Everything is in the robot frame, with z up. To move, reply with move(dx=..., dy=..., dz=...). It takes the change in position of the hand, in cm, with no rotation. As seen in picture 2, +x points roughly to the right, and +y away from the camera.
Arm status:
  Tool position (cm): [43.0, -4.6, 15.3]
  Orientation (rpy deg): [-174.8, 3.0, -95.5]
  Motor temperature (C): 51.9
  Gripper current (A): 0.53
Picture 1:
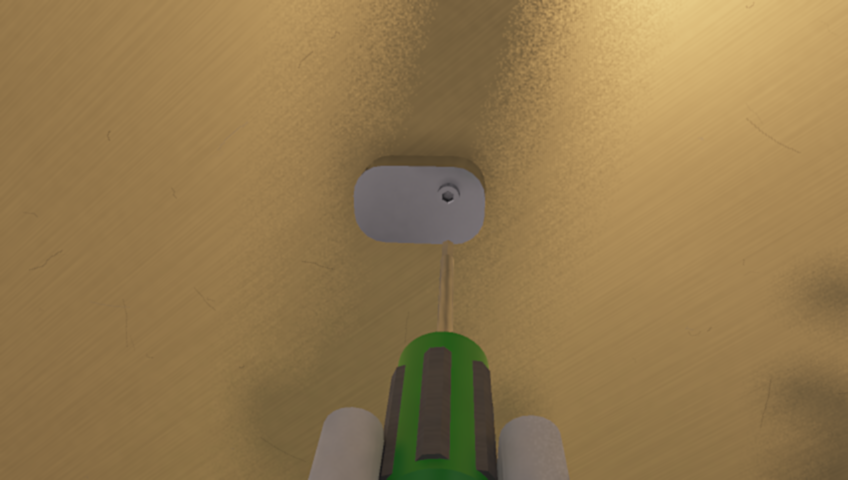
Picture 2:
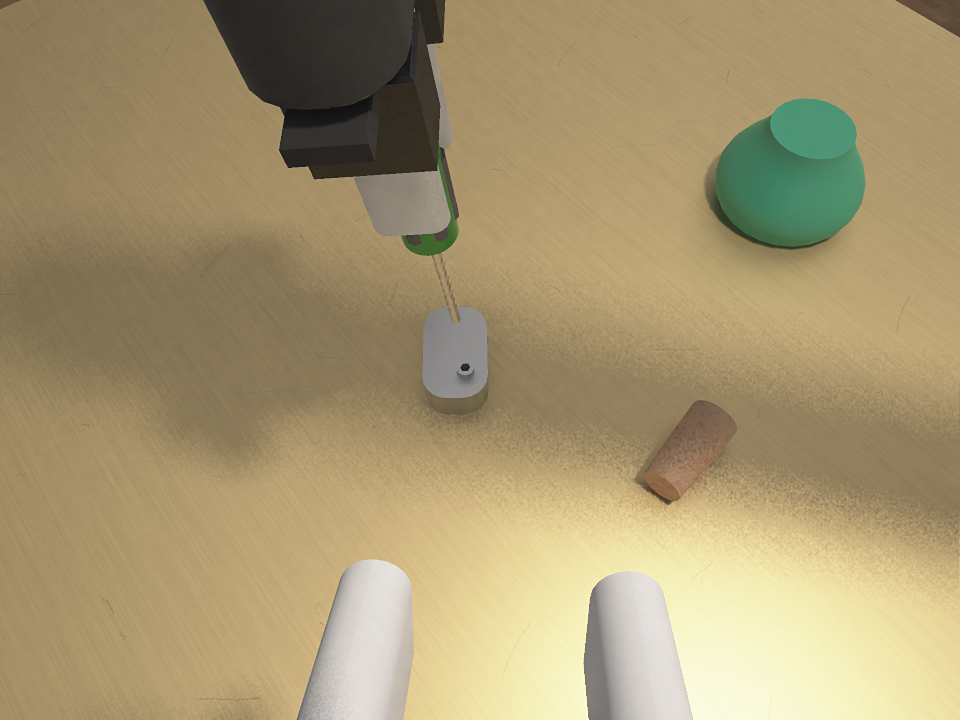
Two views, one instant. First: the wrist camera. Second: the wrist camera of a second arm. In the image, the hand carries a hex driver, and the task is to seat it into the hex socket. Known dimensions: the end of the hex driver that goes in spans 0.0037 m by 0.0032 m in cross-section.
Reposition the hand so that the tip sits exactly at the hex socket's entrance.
move(dx=0.2, dy=0.3, dz=-4.5)
